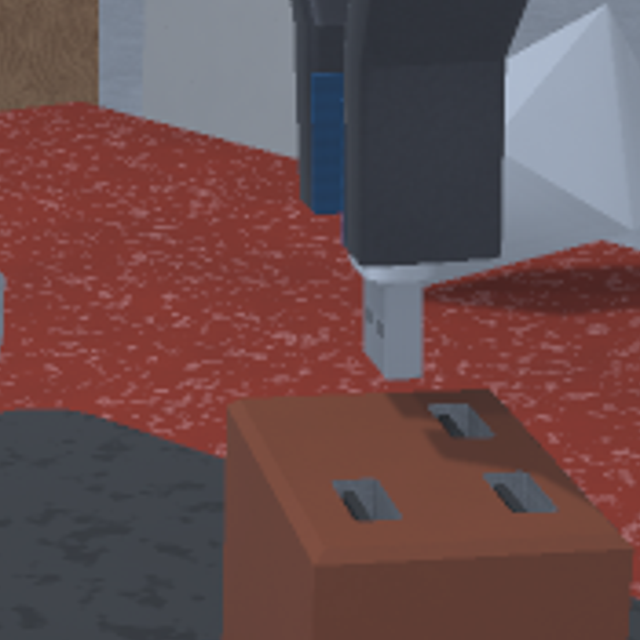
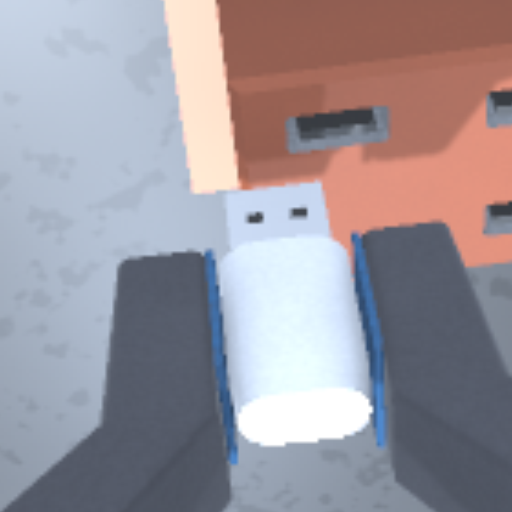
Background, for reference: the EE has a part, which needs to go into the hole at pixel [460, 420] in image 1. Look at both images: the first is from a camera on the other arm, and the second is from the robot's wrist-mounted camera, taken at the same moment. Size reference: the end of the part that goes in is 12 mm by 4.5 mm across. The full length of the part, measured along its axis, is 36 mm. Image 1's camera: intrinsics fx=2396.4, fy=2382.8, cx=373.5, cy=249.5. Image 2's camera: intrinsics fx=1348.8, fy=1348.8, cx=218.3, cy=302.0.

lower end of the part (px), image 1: [393, 365]
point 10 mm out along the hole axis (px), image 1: [464, 340]
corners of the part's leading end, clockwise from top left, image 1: [364, 353], [399, 350], [423, 378], [386, 381]
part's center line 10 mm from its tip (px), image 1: [392, 286]
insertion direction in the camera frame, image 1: [-0.03, 0.97, 0.25]
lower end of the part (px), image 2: [274, 199]
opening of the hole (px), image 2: [338, 129]
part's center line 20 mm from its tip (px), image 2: [289, 311]
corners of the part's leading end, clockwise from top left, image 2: [224, 191], [321, 179], [323, 207], [227, 219]
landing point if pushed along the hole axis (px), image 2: [270, 179]
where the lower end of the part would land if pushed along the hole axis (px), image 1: [392, 399]

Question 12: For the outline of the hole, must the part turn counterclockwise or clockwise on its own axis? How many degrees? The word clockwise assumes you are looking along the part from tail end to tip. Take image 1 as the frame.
0.0°

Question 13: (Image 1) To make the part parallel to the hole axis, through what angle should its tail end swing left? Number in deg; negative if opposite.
-2.7

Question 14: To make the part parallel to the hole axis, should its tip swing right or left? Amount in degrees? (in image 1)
2.7° left

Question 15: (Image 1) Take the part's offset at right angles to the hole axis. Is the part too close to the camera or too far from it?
Too far
